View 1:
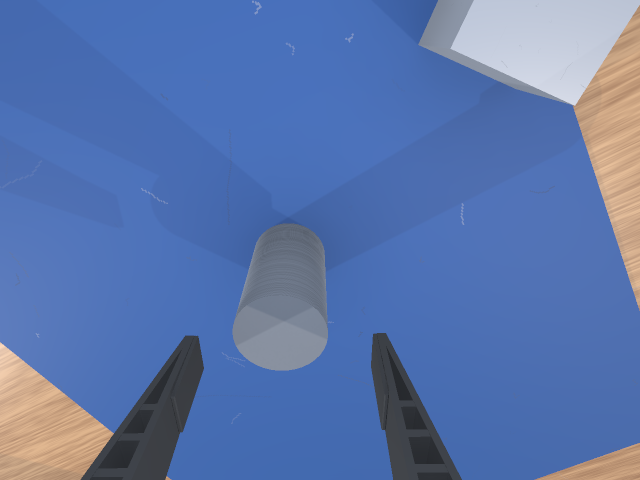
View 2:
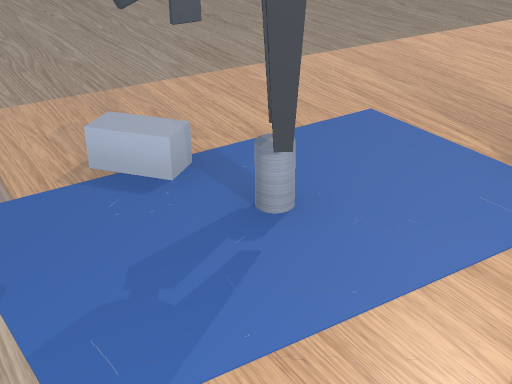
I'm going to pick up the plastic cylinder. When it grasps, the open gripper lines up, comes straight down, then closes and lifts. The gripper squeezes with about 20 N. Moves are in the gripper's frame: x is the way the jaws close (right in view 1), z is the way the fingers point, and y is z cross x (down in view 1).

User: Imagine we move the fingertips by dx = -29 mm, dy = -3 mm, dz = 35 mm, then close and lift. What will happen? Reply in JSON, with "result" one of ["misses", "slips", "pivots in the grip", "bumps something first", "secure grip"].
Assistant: {"result": "bumps something first"}

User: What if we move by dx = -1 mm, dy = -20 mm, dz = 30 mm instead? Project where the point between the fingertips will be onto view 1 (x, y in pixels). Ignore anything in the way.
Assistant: [286, 250]

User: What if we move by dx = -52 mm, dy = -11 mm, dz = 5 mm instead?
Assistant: [119, 314]
